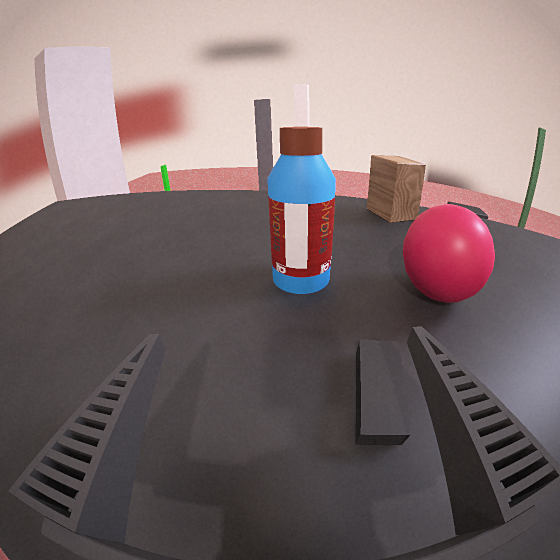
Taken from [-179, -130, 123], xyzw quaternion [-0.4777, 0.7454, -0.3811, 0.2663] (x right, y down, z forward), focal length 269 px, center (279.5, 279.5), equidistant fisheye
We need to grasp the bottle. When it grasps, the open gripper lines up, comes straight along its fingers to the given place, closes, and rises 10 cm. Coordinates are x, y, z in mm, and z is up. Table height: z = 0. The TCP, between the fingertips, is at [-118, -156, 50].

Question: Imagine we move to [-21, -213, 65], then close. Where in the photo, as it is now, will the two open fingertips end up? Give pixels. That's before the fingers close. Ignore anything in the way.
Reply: [231, 204] and [367, 202]

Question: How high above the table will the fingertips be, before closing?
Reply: 65 mm

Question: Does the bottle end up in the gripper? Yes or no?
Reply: Yes

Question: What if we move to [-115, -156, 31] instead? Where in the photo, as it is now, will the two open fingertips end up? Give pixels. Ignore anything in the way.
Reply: [175, 365] and [392, 360]

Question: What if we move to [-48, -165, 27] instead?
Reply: [178, 287] and [329, 283]

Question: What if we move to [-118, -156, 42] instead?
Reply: [169, 355] and [403, 349]

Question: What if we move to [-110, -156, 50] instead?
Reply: [161, 328] and [396, 322]

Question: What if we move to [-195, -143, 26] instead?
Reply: [195, 558] and [481, 521]

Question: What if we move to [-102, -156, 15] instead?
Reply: [181, 365] and [368, 362]

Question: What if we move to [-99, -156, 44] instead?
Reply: [163, 321] and [377, 317]
